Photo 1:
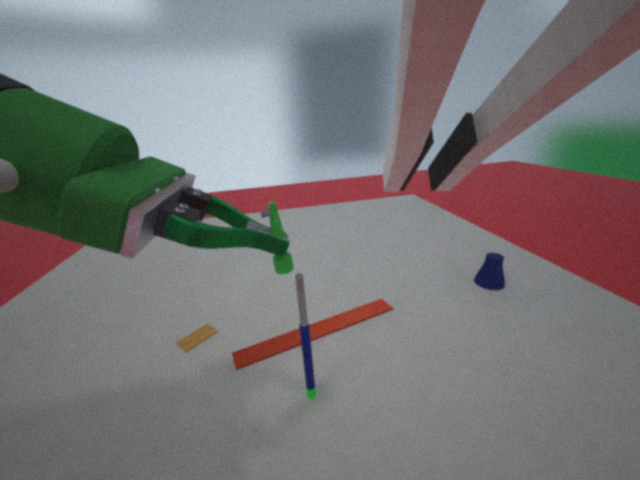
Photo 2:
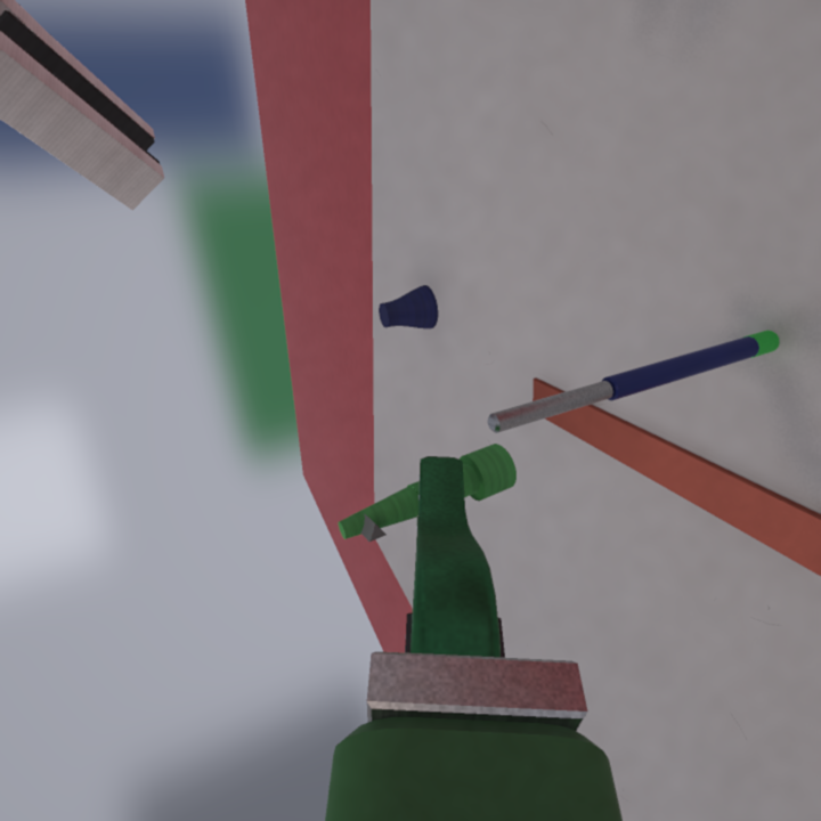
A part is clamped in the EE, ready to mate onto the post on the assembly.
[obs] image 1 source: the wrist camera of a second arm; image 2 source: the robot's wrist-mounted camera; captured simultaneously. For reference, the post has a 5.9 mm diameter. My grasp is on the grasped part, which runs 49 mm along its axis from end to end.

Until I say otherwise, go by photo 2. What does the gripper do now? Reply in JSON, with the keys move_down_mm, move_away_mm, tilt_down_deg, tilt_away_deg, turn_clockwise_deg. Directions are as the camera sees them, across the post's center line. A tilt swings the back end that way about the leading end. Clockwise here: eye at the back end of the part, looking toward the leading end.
{"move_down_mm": -12.1, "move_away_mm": 0.1, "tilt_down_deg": -3, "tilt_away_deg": 1, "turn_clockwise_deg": 0}
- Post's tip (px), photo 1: (298, 274)
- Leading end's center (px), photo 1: (284, 269)
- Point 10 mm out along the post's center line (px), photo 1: (297, 261)
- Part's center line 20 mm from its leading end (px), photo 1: (279, 244)
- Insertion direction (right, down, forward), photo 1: [0.07, 0.91, 0.42]
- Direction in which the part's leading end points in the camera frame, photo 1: [0.12, 0.90, 0.41]
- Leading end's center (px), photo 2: (502, 465)
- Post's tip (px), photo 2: (491, 424)
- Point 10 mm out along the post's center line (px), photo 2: (461, 433)
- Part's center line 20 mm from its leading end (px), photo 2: (442, 489)
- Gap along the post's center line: 0.8 mm
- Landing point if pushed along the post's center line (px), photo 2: (505, 464)
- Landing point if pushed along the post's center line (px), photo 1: (284, 270)
